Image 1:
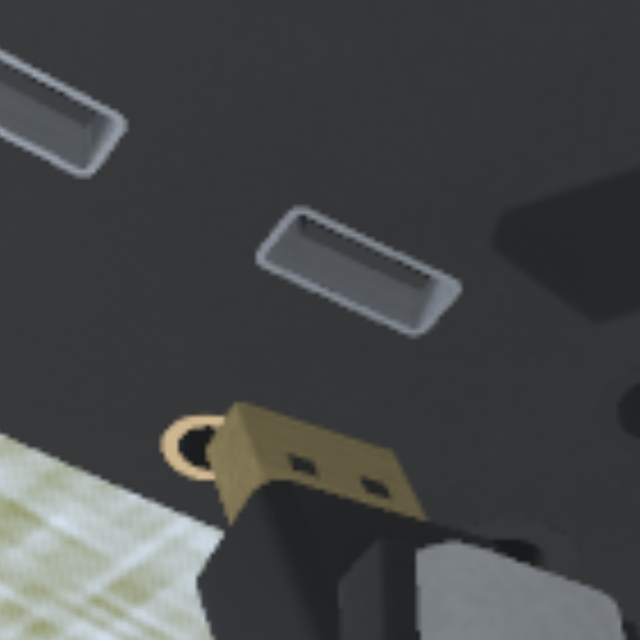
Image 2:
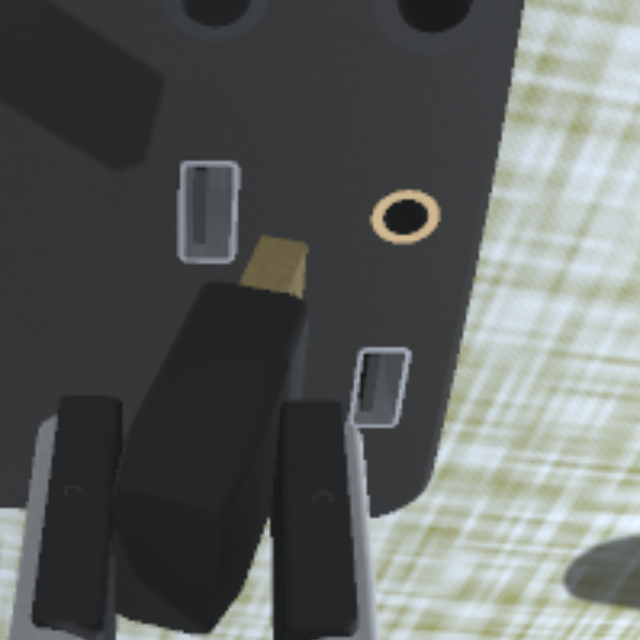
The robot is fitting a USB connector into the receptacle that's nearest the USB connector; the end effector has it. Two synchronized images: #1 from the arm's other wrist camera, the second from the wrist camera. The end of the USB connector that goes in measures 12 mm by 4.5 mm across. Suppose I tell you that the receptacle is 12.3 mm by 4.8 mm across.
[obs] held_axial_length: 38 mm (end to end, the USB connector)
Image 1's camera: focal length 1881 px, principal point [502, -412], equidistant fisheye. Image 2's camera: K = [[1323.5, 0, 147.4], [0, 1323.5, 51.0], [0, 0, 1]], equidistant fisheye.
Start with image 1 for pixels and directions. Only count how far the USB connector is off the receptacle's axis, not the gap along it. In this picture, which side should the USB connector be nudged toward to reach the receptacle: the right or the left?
It should be nudged toward the right.

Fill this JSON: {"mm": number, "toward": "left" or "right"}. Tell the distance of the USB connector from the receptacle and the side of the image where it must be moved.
{"mm": 3.8, "toward": "right"}

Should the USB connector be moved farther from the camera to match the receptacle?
No

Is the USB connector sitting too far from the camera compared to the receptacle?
Yes

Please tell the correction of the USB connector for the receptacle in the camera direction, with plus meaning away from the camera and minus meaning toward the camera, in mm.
-5.9 mm

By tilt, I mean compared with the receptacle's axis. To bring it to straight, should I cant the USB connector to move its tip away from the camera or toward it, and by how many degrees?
Tip toward the camera, 9°

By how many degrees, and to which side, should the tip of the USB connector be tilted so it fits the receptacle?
14° to the right

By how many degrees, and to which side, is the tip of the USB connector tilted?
14° to the left
